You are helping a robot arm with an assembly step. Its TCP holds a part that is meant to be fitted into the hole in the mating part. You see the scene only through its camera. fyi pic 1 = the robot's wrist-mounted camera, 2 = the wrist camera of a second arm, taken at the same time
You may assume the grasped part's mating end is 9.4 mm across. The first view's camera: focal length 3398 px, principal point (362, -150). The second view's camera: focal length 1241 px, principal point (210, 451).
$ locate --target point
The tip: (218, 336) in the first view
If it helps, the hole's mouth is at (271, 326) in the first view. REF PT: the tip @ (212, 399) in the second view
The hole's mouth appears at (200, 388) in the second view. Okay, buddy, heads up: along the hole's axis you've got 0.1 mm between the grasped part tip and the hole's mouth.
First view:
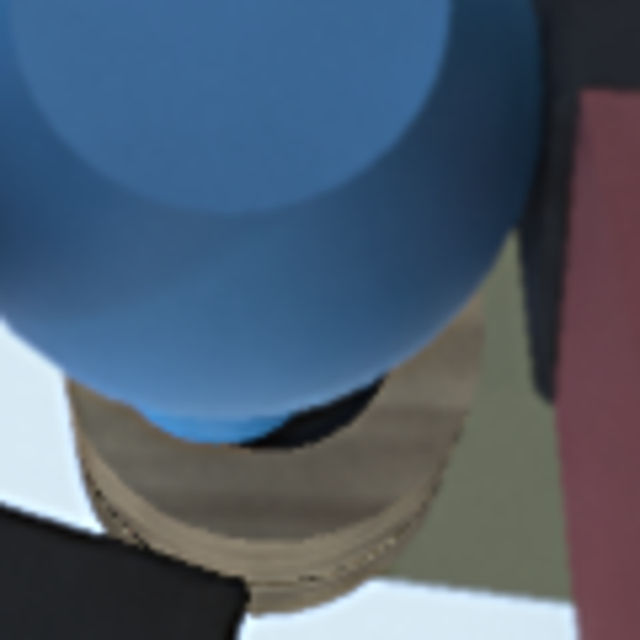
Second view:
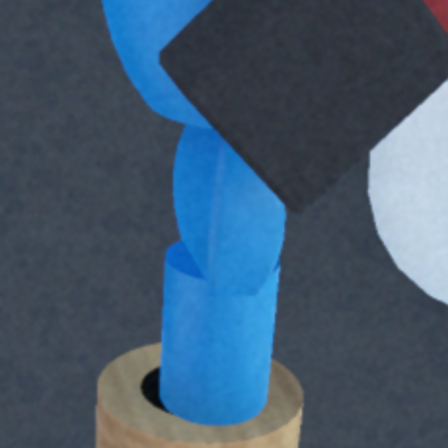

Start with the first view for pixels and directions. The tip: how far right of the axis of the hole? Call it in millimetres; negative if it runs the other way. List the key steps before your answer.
Tip at (218, 336), hole at (271, 326)
Gap along the axis ≈ 0.1 mm
Pushed straight in, it lands at (218, 337)
Its miss has a component of 52.8 px left
Scale that way ≈ 23.47 px/mm
Offset = 52.8 / 23.47 = 2.2 mm
So: -2.2

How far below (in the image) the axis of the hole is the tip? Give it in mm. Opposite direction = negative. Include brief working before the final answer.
Tip at (218, 336), hole at (271, 326)
Gap along the axis ≈ 0.1 mm
Pushed straight in, it lands at (218, 337)
Its miss has a component of 11.4 px down in the image
Scale that way ≈ 23.13 px/mm
Offset = 11.4 / 23.13 = 0.5 mm
So: 0.5

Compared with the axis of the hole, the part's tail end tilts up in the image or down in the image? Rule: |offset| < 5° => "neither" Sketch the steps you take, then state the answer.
Tip at (218, 336)
30 mm back along its center line: (225, 146)
If it were straight, that would be at (225, 146)
The difference has a component of 0.0 px down in the image
At about 28.2 px/mm, that's 0.0 / 28.2 = 0.0 mm
Its tail end leans asin(0.0 / 30) = 0° that way
So: neither
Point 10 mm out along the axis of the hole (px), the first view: (277, 271)
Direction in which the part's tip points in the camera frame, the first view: [-0.05, 0.35, 0.94]
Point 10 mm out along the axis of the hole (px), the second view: (207, 285)
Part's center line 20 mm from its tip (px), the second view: (228, 179)
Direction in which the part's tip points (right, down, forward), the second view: [-0.06, 0.84, 0.54]
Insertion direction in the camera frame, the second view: [-0.06, 0.84, 0.54]
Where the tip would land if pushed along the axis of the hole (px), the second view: (212, 400)
